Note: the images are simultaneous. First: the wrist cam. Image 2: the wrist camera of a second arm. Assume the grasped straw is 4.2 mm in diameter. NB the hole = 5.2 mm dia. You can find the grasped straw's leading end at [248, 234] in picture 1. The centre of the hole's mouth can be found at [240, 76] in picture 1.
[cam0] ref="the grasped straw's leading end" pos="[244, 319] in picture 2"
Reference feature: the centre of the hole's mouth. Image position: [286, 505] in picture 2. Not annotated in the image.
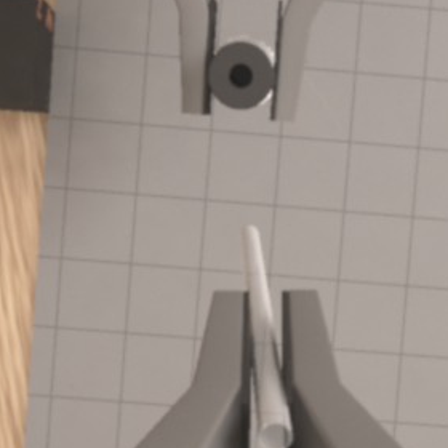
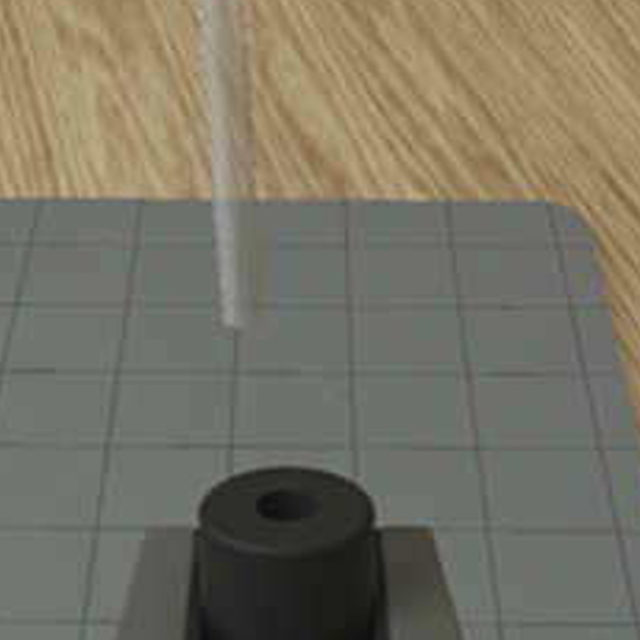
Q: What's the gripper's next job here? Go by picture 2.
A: Tilt the grasped straw's back end 3.0° right and 3.8° towards the camera, pivoting on its leading end. Move the grasped straw 3 mm right and 34 mm towards the camera. Then push it straight in.
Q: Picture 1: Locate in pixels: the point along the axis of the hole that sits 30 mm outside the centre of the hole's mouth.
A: [237, 80]
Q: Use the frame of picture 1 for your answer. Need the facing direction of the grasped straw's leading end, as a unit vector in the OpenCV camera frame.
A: [-0.07, -0.31, 0.95]
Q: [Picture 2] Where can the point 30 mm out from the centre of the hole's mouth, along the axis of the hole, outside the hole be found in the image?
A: [282, 137]
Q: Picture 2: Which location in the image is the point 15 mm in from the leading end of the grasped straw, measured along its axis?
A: [233, 166]
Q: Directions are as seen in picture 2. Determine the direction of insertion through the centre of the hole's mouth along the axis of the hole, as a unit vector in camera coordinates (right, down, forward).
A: [0.01, 0.87, 0.50]
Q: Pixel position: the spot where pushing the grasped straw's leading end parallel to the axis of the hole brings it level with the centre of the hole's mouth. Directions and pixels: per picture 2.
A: [245, 338]
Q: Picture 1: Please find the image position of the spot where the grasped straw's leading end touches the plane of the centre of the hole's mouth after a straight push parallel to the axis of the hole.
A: [248, 232]
